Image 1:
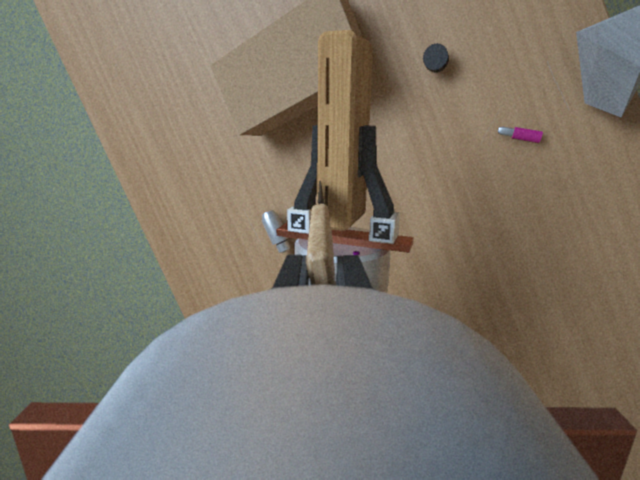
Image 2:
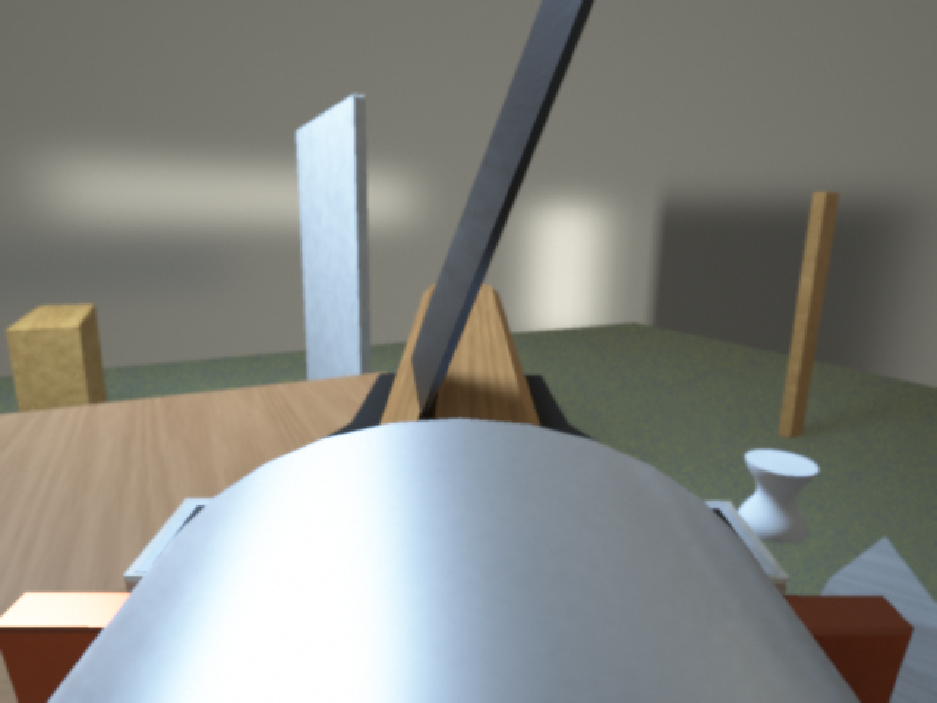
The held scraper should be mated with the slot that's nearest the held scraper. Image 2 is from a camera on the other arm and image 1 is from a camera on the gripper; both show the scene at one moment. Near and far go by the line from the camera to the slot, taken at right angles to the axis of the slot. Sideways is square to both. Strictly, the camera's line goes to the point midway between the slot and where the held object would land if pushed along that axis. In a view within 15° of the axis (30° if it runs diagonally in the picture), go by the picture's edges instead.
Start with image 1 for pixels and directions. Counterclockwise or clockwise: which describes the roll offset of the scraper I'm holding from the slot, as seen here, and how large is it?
Counterclockwise, 9°.
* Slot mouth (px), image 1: (326, 204)
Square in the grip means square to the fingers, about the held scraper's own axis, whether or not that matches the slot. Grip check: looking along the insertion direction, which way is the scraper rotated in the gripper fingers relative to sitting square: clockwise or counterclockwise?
Counterclockwise
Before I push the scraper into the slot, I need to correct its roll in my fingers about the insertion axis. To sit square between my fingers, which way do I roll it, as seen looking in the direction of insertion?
Clockwise
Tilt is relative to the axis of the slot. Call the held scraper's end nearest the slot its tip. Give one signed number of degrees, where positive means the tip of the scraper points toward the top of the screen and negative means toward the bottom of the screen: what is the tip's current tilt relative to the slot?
11
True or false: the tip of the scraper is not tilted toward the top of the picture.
False
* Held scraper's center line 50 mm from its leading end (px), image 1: (322, 217)
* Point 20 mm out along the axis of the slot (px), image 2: (427, 273)
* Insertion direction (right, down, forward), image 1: [0.36, -0.30, 0.88]
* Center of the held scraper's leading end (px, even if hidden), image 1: (322, 197)
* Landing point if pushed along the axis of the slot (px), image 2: (417, 390)
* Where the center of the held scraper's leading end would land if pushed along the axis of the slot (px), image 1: (323, 197)
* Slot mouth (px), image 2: (429, 401)
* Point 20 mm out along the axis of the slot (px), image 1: (315, 211)
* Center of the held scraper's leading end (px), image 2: (417, 384)
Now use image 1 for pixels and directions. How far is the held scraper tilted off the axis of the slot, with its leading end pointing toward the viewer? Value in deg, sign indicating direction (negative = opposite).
-17
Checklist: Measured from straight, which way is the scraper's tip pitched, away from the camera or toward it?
The tip is pitched 17° away from the camera.
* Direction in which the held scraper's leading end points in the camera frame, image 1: [0.01, -0.32, 0.95]
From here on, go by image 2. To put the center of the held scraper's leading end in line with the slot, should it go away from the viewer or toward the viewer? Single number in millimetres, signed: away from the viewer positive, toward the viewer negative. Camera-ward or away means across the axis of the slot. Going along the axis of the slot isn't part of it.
-5
